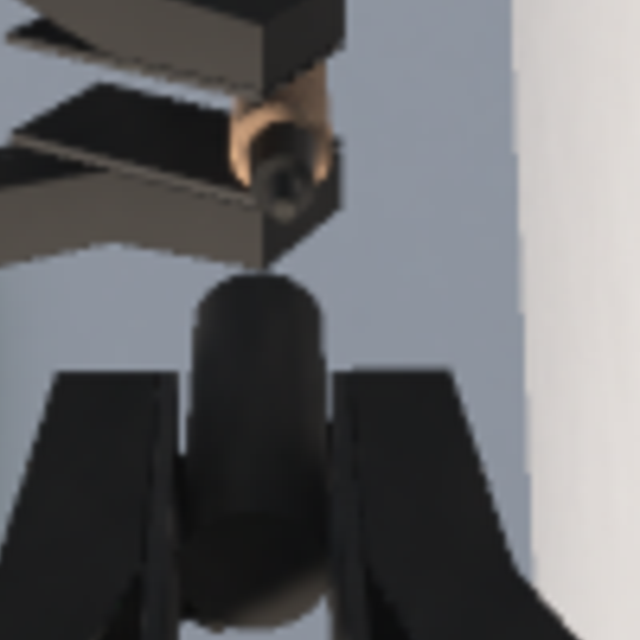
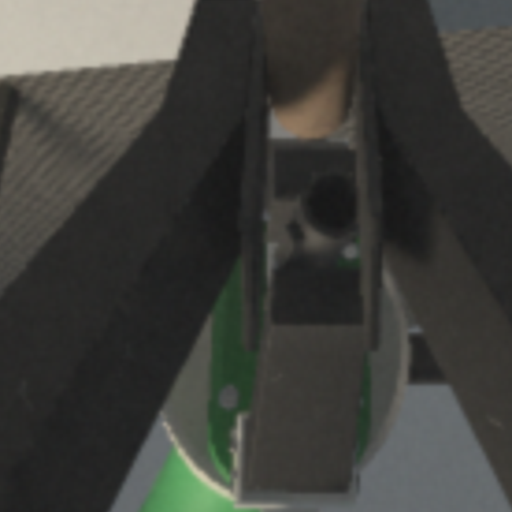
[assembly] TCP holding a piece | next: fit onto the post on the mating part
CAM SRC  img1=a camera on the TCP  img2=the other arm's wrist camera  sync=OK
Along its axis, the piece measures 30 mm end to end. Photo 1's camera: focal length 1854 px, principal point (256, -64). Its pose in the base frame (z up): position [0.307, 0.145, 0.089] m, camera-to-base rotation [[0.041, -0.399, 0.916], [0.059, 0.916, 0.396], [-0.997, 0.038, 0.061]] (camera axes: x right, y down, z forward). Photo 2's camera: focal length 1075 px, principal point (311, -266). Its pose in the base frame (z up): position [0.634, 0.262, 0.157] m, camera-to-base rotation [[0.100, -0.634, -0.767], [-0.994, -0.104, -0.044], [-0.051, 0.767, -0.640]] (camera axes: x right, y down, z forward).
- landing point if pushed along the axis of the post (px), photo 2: (337, 148)
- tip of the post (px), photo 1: (283, 210)
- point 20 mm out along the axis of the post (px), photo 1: (286, 305)
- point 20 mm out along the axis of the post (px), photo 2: (311, 168)
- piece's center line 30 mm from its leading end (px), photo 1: (253, 571)
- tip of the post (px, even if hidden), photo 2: (311, 130)
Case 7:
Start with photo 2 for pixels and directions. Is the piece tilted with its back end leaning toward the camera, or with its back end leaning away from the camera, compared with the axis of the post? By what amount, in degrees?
toward, 1.1°
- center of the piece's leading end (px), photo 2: (334, 201)
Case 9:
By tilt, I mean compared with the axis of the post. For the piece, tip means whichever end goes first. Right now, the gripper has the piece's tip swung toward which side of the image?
Right
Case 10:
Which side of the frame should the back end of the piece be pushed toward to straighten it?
Right
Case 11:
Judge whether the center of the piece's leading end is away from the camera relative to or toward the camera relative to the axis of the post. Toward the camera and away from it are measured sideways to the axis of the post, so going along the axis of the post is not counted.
toward
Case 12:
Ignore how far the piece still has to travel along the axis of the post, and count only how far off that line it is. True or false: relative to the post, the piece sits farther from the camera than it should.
False
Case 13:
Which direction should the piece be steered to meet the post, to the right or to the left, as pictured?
It should be steered to the left.
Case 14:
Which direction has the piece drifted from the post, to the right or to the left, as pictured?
It has drifted to the right.
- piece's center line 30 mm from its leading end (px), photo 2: (312, 244)
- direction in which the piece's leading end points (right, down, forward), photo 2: [0.12, -0.61, -0.78]
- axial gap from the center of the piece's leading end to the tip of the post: 30.2 mm
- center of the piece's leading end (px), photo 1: (258, 323)
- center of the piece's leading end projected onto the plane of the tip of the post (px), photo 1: (258, 176)
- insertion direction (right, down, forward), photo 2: [0.00, -0.60, -0.80]
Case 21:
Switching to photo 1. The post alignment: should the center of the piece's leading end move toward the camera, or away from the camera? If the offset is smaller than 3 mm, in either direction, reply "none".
away
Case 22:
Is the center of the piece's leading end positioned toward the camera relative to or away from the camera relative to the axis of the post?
toward
